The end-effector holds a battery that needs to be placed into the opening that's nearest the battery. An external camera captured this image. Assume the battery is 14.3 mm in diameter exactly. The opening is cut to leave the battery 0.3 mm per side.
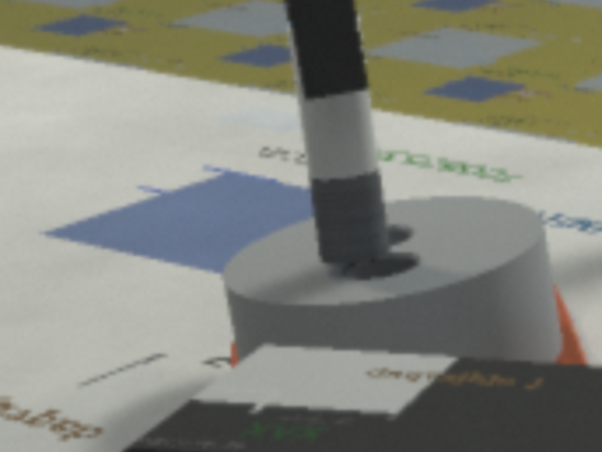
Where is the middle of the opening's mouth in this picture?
(381, 265)
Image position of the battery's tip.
(355, 256)
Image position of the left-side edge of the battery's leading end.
(320, 261)
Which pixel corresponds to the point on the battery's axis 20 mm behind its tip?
(342, 162)
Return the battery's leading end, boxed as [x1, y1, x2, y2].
[320, 247, 390, 266]
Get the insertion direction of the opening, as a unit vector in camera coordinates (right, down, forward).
[0.10, 0.95, 0.28]
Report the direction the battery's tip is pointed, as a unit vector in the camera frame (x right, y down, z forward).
[0.09, 0.98, 0.20]
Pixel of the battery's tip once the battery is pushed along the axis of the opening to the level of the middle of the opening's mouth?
(357, 266)
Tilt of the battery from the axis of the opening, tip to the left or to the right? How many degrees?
left, 1.8°
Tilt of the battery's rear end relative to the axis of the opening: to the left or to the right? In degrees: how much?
right, 1.8°
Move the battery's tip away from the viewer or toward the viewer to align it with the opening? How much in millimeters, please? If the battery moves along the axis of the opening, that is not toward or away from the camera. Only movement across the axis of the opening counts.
Unclear from this view: probably between 9.0 mm toward and 1.0 mm away. I'd look again from closer, or from another side.
